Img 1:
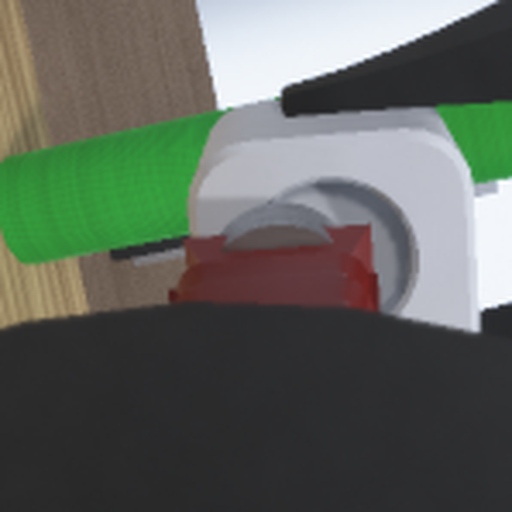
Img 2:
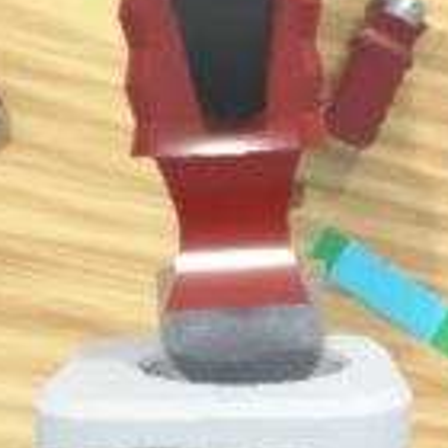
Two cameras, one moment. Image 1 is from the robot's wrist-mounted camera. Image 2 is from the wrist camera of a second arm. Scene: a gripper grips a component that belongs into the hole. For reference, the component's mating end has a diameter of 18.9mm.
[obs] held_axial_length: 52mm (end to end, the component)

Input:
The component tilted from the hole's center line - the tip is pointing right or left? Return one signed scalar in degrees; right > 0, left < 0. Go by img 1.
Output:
0

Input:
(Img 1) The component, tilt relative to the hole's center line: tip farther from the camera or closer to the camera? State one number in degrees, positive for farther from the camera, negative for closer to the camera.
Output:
-3

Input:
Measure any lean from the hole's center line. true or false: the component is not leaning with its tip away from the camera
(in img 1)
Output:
true
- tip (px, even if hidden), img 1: (283, 269)
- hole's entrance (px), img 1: (330, 263)
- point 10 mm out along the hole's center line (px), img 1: (332, 290)
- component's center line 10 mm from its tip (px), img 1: (281, 301)
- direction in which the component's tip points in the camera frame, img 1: [0.00, -0.33, 0.94]
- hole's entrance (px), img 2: (244, 361)
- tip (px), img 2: (244, 345)
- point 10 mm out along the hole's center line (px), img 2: (242, 268)
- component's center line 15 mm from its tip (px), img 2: (235, 211)
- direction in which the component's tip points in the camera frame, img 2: [0.06, 0.98, 0.21]
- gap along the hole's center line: 0.6 mm
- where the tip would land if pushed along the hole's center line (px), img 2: (244, 350)
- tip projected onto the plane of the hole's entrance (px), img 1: (283, 267)

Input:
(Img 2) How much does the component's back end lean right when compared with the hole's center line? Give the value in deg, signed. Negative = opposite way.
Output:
-3

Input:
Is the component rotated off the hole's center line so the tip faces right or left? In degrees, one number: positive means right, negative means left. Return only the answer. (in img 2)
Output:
3

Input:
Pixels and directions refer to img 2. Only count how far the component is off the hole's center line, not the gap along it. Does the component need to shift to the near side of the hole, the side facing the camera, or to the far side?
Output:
near

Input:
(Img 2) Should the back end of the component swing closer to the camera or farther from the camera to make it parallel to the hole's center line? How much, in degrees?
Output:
1° closer
